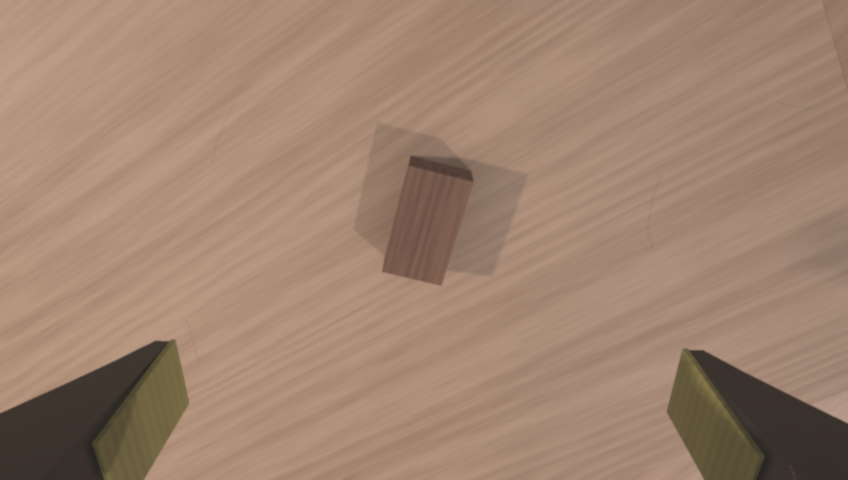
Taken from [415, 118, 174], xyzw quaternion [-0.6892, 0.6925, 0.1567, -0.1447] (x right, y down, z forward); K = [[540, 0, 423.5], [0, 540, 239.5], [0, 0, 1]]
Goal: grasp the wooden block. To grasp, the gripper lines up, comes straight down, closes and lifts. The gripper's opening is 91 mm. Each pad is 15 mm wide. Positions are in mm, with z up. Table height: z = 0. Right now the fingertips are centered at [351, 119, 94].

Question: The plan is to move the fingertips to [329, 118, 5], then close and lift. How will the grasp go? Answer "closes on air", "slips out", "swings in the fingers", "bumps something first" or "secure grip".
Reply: secure grip

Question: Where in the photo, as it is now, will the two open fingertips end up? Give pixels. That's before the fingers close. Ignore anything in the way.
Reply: [302, 261] and [560, 265]

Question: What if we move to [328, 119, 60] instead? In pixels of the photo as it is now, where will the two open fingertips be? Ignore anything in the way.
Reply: [254, 357] and [604, 363]

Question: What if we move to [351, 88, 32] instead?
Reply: [379, 235] and [695, 240]
